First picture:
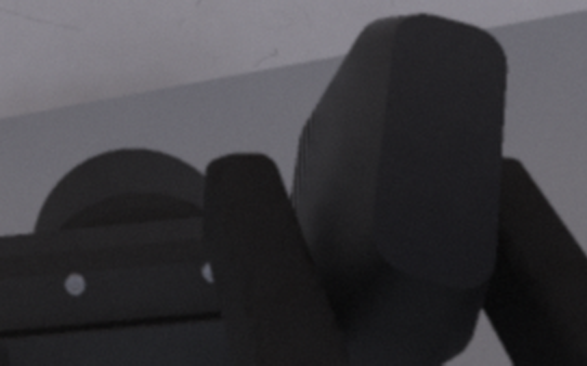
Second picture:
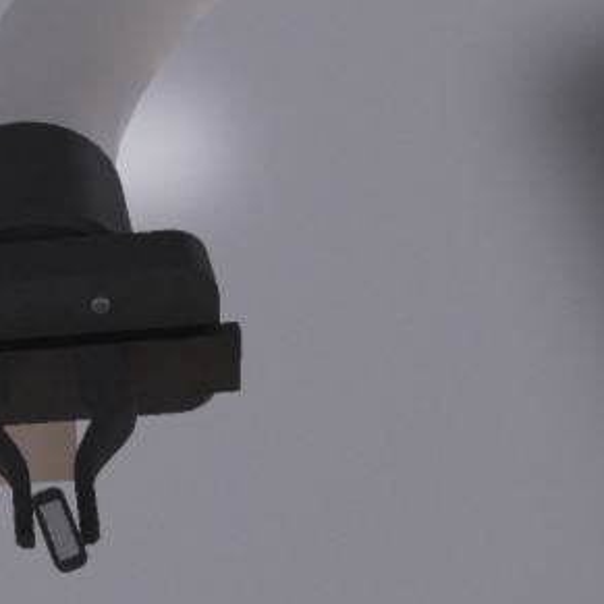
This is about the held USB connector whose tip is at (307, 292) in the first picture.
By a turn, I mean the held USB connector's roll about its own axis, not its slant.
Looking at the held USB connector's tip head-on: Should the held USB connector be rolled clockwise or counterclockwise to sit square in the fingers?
clockwise
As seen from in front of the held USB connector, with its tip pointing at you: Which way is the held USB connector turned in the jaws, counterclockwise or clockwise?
counterclockwise
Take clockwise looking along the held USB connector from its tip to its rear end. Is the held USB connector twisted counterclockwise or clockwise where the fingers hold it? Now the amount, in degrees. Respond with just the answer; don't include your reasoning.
counterclockwise, 17°
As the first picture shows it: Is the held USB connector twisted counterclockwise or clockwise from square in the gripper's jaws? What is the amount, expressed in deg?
clockwise, 17°
